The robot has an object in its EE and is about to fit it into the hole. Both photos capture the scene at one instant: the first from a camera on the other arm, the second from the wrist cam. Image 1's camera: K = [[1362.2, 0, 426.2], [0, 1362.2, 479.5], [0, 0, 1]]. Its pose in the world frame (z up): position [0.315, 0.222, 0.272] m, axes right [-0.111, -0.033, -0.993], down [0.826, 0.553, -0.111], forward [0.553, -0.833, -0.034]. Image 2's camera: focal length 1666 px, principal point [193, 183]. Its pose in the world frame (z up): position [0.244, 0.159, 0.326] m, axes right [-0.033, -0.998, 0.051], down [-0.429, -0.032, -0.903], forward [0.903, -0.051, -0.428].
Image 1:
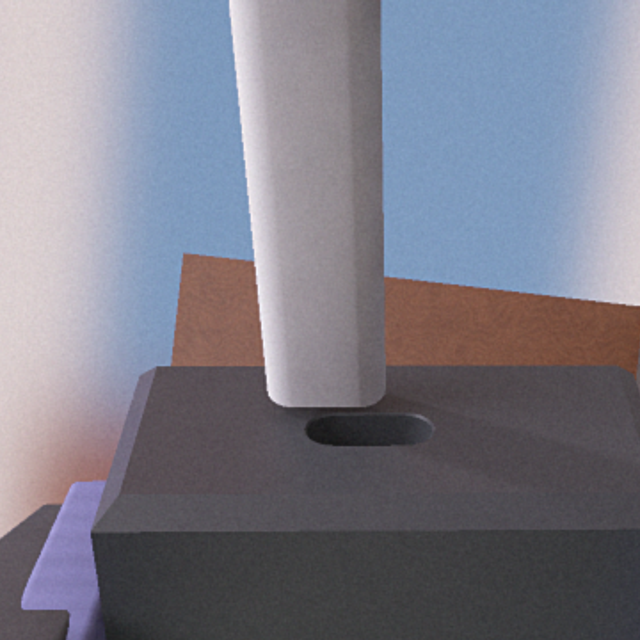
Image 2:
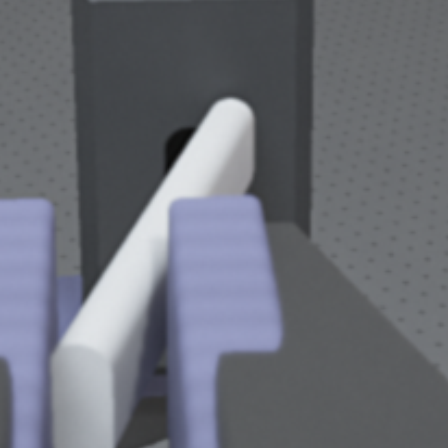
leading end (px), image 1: [326, 388]
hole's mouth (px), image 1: [369, 428]
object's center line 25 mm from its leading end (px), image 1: [305, 5]
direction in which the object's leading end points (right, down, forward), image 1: [-0.01, 0.68, 0.73]
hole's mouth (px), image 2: [189, 175]
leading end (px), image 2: [231, 145]
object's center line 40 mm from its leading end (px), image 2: [96, 380]
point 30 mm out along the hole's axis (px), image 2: [214, 345]
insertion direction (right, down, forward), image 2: [-0.05, -0.34, 0.94]
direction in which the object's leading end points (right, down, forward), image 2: [0.20, -0.33, 0.92]
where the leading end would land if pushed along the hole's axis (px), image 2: [230, 141]
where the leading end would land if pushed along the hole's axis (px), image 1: [327, 403]

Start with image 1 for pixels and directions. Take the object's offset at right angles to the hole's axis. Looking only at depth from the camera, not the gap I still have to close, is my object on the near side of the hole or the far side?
It's on the far side.

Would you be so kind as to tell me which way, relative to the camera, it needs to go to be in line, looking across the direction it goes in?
Toward the camera

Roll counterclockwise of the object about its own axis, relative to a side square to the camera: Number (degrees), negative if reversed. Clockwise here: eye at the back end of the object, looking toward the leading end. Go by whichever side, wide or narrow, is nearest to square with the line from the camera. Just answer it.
-4

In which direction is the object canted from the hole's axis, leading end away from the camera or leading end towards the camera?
away

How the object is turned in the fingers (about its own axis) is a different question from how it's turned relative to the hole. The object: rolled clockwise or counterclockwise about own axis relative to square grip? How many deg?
0 degrees

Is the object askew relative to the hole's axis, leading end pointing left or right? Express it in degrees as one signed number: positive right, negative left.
+1

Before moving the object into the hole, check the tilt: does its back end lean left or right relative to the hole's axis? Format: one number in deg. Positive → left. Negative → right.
+1
